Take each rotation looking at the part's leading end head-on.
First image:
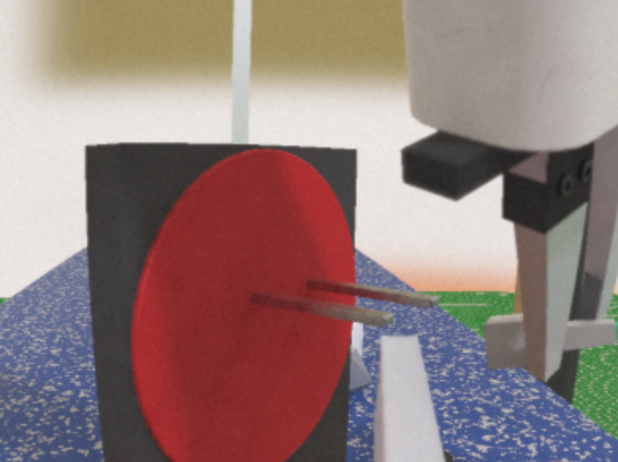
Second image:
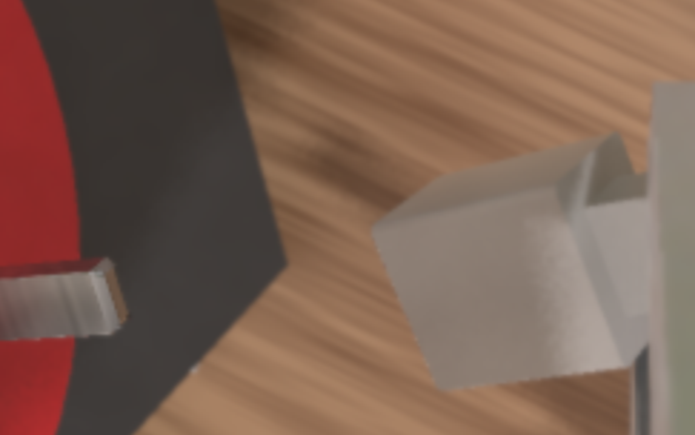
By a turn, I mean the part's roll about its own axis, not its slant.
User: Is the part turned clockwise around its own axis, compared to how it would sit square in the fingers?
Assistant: No
